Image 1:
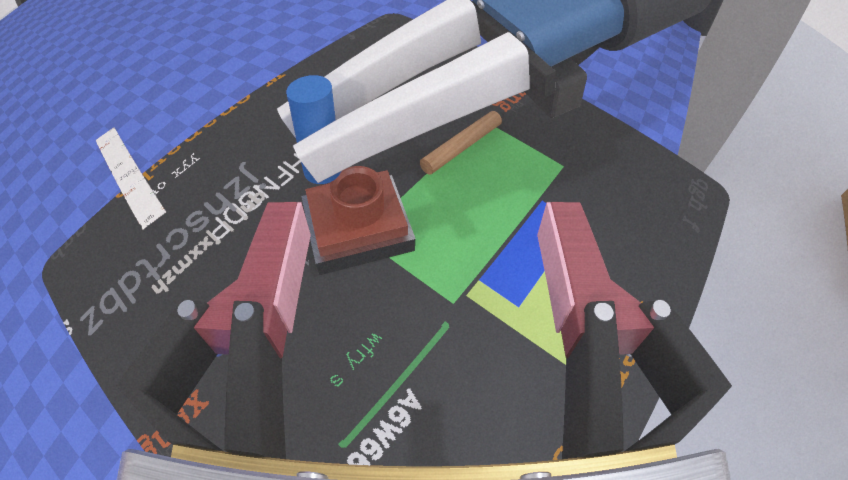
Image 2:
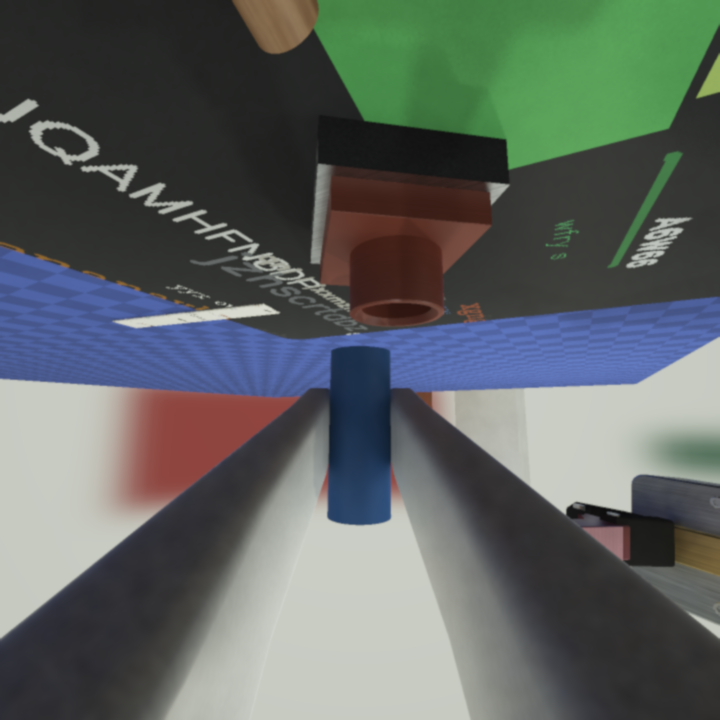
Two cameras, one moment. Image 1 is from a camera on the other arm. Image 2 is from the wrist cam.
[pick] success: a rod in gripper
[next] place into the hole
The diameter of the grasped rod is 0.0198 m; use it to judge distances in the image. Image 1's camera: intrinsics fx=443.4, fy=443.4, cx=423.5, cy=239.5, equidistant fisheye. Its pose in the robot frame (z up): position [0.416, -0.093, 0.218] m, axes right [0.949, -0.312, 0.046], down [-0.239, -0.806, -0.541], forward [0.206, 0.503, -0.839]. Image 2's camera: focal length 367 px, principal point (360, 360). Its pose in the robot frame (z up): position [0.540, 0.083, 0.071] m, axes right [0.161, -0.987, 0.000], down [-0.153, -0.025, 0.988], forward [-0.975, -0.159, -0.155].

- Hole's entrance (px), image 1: (356, 185)
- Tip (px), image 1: (322, 169)
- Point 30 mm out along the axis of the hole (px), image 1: (351, 144)
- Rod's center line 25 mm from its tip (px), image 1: (316, 133)
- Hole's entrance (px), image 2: (396, 315)
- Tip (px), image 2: (360, 351)
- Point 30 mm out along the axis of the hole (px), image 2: (397, 416)
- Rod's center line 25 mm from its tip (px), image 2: (359, 428)
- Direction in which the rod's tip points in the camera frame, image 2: [0.01, -0.99, 0.17]
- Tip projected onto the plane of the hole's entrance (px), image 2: (360, 326)
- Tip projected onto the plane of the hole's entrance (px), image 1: (324, 180)
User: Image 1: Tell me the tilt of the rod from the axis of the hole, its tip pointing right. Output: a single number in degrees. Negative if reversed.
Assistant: -0.5
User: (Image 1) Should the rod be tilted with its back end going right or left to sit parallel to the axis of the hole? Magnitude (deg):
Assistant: 0.5° left
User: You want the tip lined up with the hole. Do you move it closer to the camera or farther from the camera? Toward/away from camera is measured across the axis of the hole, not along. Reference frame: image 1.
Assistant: Closer
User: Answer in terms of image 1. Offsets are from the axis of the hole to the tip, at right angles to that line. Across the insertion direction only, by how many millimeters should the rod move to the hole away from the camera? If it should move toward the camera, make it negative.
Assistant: -7.1 mm
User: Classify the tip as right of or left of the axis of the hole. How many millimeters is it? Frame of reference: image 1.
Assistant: 15.9 mm left
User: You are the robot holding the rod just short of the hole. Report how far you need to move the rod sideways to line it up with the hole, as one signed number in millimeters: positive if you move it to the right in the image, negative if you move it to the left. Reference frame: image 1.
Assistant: +15.9 mm
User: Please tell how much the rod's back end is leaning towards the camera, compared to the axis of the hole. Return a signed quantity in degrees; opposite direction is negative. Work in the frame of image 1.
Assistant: -0.7
